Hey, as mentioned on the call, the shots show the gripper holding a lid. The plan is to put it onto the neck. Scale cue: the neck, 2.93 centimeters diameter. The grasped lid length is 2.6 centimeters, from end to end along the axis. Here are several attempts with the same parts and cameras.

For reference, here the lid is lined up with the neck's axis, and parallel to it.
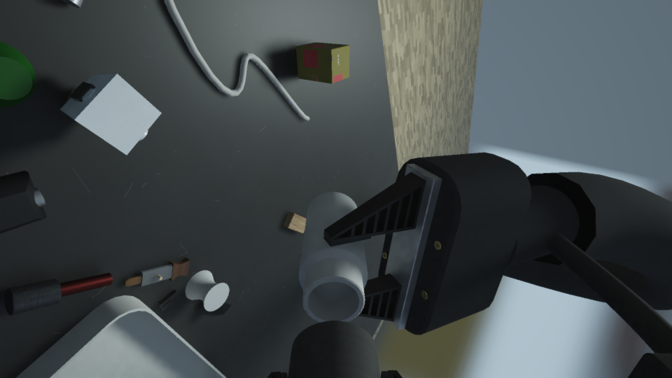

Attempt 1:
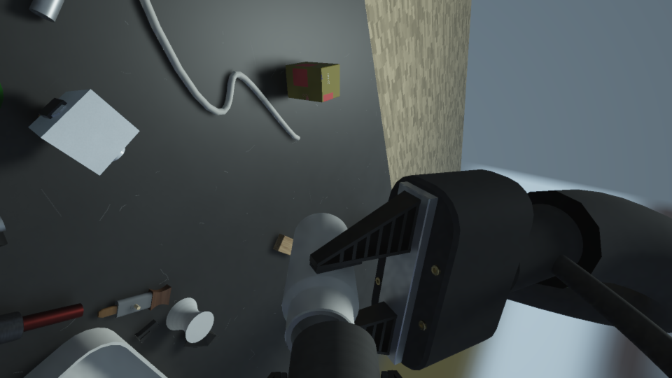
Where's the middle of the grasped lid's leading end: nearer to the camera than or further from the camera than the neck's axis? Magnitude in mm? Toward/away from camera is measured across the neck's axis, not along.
0 mm
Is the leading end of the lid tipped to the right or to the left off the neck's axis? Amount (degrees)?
Right, 1°
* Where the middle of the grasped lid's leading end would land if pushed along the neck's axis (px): [333, 337]
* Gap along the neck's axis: 7 mm

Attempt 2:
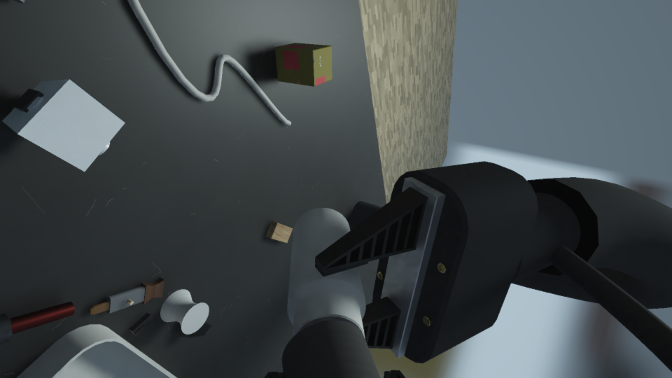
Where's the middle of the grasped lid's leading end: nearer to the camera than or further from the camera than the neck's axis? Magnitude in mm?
0 mm
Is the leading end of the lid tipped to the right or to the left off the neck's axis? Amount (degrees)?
Left, 9°
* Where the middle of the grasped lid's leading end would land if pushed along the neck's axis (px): [324, 343]
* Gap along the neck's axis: 4 mm

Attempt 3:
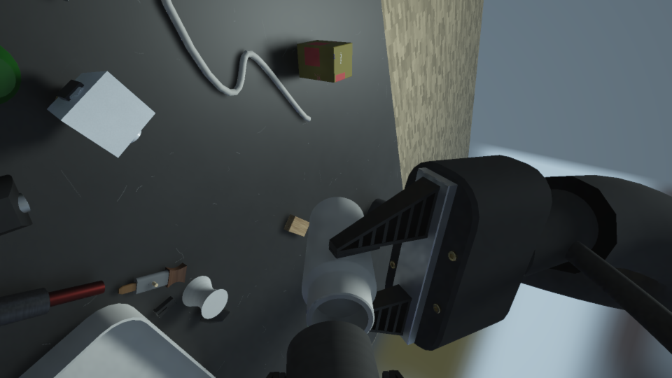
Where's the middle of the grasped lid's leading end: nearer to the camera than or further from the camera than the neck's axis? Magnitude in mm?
Further, 3 mm
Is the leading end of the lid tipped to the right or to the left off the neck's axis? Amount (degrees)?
Left, 5°
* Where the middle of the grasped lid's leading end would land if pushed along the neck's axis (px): [329, 325]
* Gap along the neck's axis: 13 mm

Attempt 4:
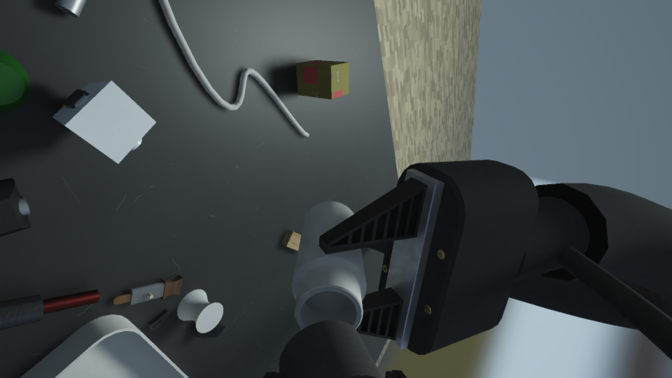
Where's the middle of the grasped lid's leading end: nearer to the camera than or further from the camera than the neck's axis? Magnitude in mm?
Further, 6 mm
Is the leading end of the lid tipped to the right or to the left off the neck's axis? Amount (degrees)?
Left, 19°
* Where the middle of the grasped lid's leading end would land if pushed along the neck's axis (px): [322, 326]
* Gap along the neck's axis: 15 mm

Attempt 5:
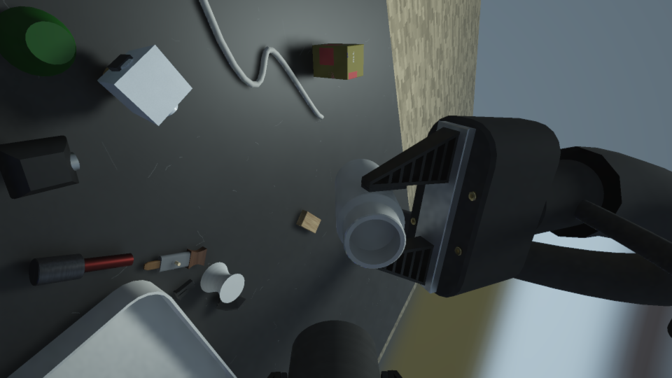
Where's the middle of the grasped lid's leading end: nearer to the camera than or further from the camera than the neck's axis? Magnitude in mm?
Further, 26 mm
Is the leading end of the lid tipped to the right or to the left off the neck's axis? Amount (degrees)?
0°
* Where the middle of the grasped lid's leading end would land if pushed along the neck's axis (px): [333, 293]
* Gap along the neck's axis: 37 mm

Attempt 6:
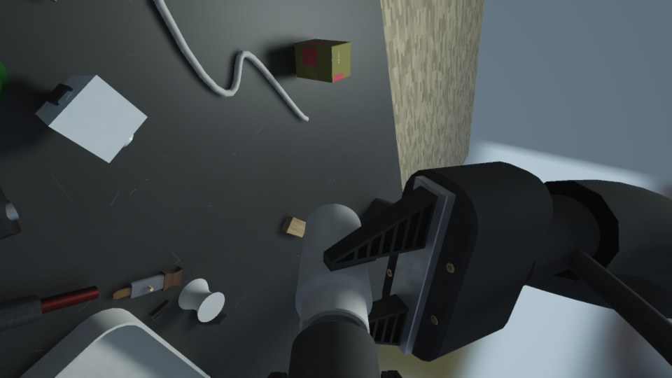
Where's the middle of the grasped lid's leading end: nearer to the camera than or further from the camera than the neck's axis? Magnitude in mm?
0 mm
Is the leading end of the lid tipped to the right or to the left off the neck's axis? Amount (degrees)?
0°
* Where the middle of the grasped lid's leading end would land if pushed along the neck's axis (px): [333, 336]
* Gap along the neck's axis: 7 mm
